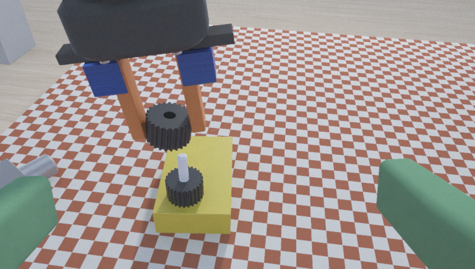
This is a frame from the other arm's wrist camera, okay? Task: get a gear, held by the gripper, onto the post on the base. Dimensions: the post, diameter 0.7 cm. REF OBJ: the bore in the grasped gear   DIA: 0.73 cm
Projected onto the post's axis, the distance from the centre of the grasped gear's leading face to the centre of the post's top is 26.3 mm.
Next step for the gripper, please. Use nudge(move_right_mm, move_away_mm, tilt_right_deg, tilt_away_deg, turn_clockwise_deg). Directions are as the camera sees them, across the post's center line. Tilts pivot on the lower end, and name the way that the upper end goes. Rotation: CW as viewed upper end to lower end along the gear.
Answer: nudge(7.3, 11.0, -8, 1, 0)
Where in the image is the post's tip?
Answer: (181, 155)
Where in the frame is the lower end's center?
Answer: (168, 136)
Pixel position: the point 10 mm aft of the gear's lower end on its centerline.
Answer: (169, 123)
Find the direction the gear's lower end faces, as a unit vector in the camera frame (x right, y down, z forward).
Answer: [-0.17, 0.77, 0.61]
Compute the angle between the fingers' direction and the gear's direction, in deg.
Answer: 15
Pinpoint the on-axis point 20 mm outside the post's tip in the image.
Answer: (179, 132)
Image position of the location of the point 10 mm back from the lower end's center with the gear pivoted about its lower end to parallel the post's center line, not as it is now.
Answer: (166, 123)
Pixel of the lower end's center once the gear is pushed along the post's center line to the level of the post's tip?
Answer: (172, 167)
